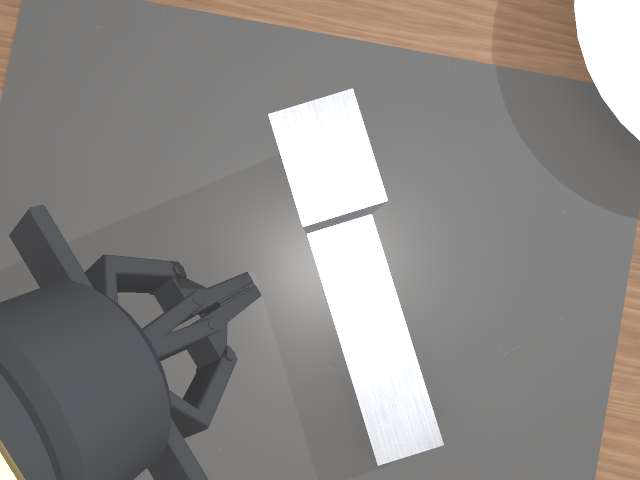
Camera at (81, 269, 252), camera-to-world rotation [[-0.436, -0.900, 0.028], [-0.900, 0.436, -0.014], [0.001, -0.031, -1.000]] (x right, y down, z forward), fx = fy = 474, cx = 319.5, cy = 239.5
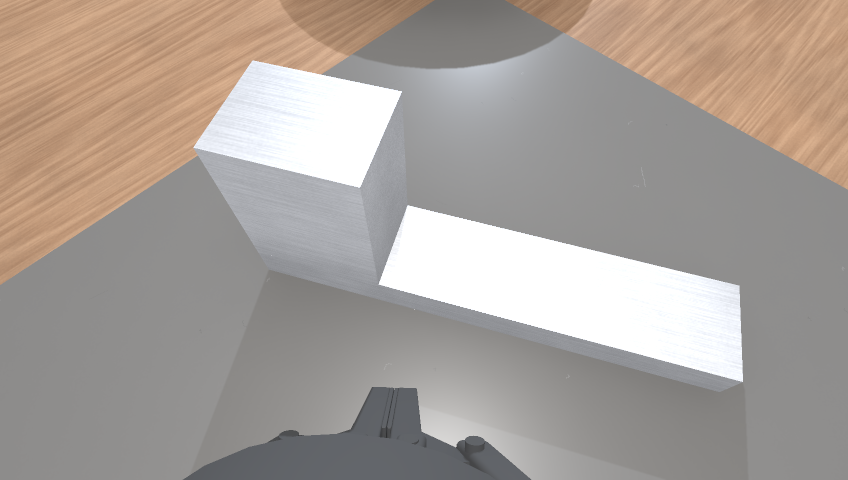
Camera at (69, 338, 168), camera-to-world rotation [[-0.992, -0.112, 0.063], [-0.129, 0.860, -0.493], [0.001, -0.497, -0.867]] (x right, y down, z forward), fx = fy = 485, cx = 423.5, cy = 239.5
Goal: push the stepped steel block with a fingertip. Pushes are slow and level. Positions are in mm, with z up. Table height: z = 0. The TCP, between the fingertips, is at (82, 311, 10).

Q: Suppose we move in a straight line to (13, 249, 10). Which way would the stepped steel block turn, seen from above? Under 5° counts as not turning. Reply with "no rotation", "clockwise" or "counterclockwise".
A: counterclockwise
